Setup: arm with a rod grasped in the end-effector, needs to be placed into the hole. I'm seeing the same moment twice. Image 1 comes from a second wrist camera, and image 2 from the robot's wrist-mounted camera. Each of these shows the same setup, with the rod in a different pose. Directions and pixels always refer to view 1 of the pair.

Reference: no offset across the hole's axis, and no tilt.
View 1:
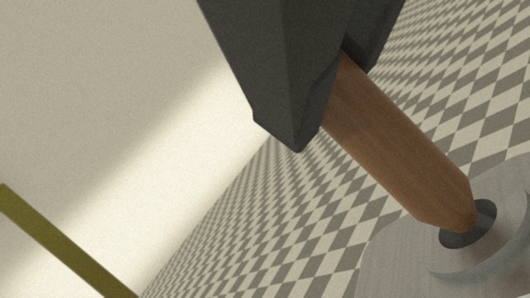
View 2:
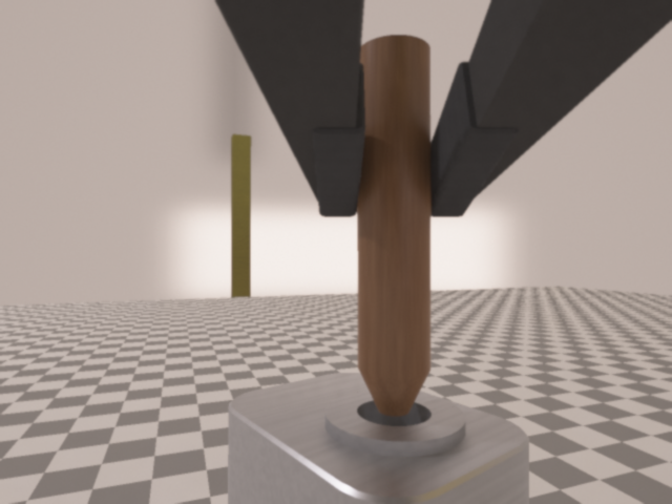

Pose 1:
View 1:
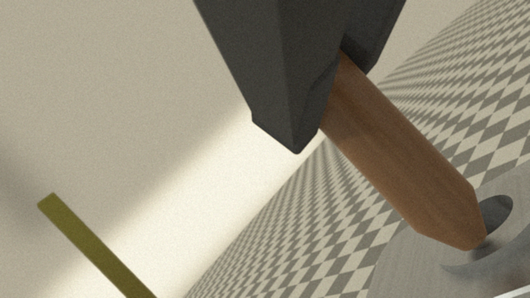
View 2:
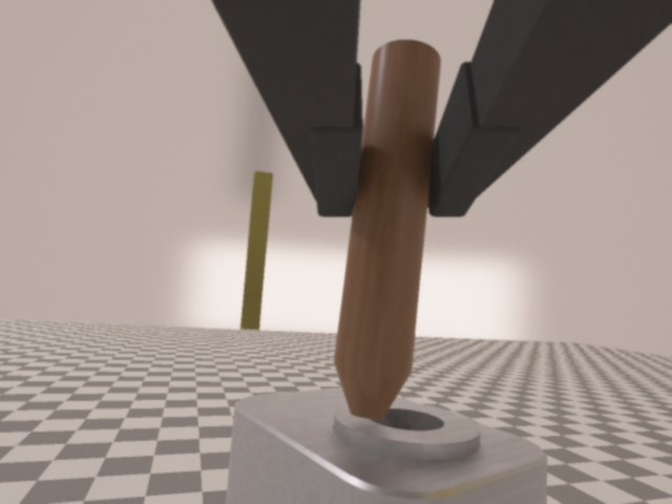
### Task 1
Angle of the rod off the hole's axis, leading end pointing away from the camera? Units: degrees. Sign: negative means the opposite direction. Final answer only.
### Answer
-6.0
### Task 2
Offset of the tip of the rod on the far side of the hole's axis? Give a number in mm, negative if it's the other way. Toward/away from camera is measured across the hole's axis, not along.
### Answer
-8.0
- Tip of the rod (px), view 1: (473, 240)
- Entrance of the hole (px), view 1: (481, 218)
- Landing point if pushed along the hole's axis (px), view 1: (478, 245)
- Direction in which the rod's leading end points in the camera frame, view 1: [0.67, 0.74, -0.10]
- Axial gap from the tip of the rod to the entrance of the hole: 1.4 mm

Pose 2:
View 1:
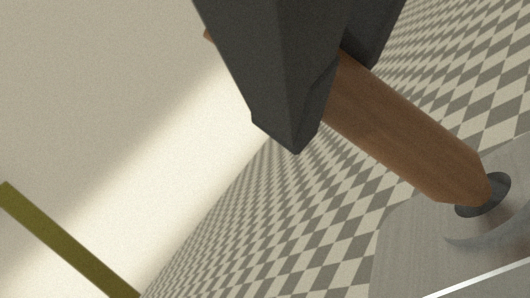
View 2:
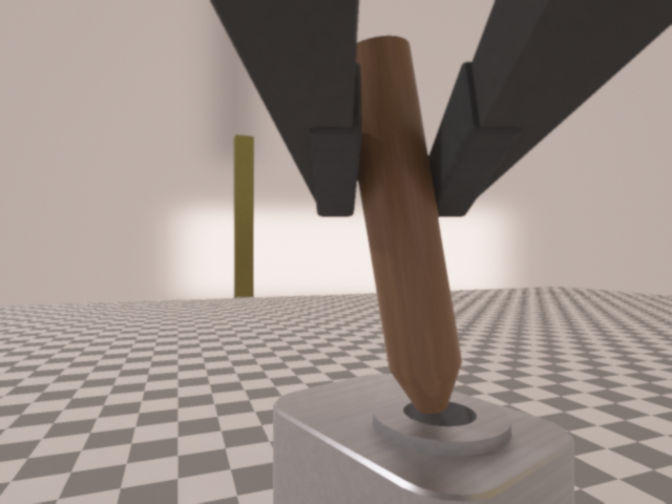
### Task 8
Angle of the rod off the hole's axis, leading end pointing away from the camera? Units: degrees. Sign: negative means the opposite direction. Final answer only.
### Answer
5.2
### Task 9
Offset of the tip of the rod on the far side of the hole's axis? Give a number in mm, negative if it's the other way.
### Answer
-3.2
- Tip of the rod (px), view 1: (480, 195)
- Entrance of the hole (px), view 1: (481, 194)
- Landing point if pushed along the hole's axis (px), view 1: (485, 200)
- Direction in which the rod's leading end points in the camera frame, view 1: [0.82, 0.55, 0.16]
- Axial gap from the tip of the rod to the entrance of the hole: 1.8 mm

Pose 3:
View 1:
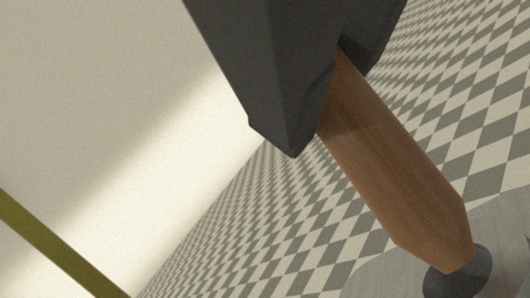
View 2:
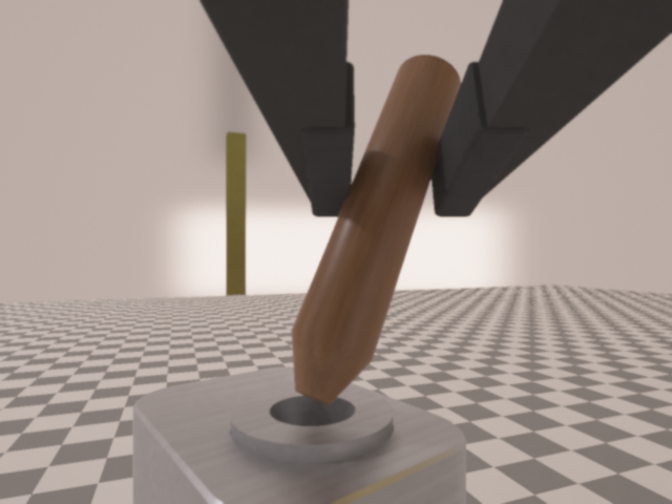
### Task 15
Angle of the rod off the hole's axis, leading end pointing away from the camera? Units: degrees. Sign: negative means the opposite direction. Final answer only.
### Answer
-28.8
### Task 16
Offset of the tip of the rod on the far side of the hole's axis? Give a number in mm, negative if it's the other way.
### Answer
-3.8
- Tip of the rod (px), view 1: (460, 265)
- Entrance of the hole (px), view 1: (455, 274)
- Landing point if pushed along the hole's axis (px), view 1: (473, 277)
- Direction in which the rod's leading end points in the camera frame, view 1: [0.51, 0.79, -0.35]
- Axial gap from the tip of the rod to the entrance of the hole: 3.3 mm

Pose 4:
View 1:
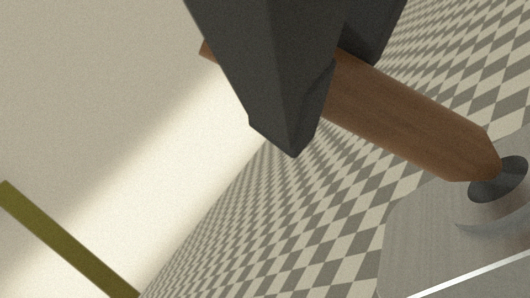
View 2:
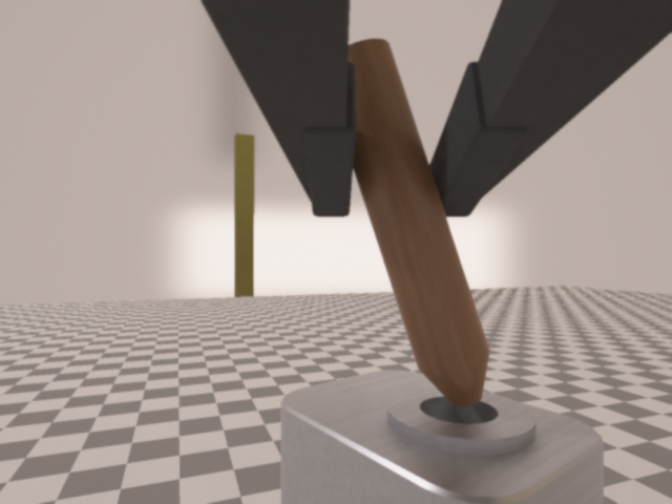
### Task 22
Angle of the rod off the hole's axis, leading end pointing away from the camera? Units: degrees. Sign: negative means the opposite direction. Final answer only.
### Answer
10.5
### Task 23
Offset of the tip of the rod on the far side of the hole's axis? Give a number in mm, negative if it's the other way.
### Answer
2.8
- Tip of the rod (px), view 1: (491, 169)
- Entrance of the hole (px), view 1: (496, 178)
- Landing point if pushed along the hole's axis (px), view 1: (494, 172)
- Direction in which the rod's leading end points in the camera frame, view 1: [0.89, 0.42, 0.19]
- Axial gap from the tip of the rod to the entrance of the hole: 1.1 mm

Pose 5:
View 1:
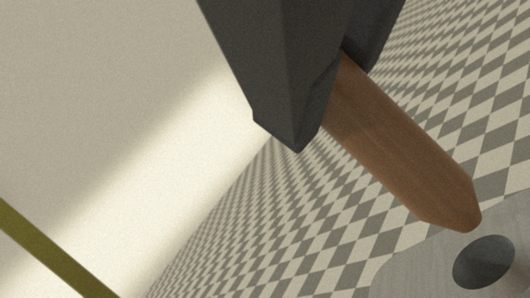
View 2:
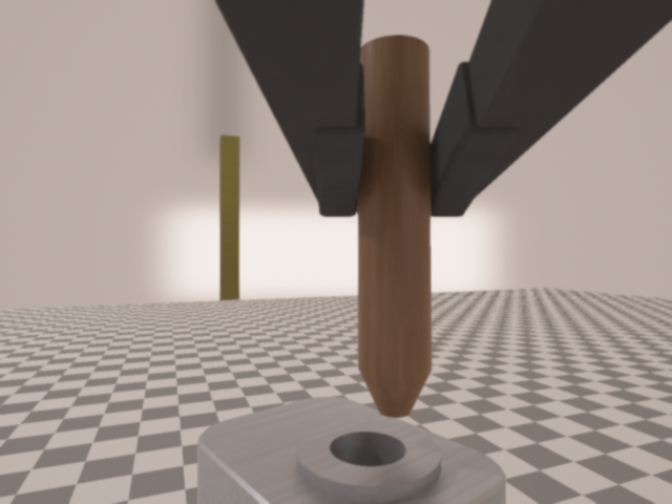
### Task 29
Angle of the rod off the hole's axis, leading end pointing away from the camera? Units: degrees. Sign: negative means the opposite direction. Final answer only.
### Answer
-1.6
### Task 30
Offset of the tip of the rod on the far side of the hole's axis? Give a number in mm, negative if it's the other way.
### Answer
3.7
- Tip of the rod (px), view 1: (469, 222)
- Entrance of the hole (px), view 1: (481, 261)
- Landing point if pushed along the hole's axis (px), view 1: (488, 240)
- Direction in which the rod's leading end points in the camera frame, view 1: [0.73, 0.68, 0.08]
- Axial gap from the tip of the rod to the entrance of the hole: 6.0 mm
